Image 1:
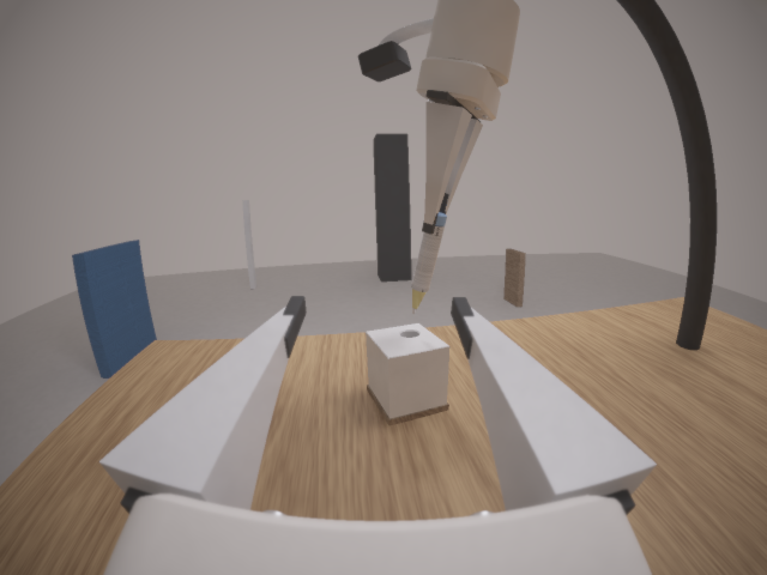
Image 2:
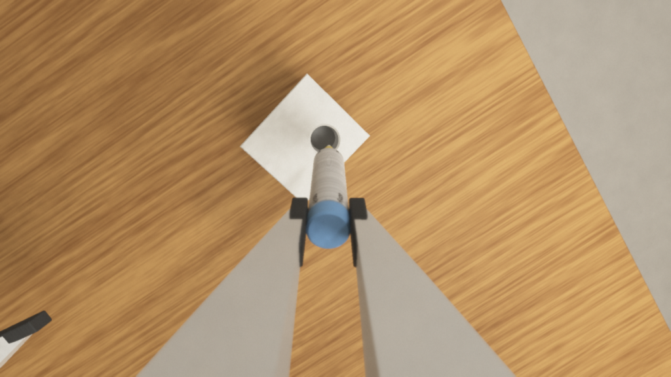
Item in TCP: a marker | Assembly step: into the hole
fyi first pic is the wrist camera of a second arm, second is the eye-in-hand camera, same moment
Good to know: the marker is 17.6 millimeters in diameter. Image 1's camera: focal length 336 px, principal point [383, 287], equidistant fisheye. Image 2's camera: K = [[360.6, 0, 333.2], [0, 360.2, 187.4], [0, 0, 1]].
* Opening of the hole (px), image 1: [409, 333]
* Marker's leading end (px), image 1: [413, 313]
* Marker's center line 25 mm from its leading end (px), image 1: [419, 291]
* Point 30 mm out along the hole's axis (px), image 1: [409, 305]
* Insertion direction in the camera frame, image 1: [0.03, 0.97, 0.24]
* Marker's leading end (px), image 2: [328, 146]
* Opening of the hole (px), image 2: [324, 139]
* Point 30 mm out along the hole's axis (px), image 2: [326, 141]
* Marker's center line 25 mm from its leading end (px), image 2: [328, 159]
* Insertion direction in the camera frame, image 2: [-0.06, -0.17, 0.98]
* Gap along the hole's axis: 20.7 mm
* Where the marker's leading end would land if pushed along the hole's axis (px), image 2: [327, 144]
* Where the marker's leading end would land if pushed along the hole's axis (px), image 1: [413, 333]
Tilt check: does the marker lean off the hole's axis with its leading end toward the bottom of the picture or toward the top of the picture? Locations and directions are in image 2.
Up
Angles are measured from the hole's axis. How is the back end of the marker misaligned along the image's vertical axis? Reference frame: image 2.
Tilted down
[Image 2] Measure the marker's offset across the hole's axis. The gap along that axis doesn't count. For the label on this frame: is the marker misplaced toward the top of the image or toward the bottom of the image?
Bottom
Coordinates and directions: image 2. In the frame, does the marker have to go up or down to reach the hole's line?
It has to go up in the frame.
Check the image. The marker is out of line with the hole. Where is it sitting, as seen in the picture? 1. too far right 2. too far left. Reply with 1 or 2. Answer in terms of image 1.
1
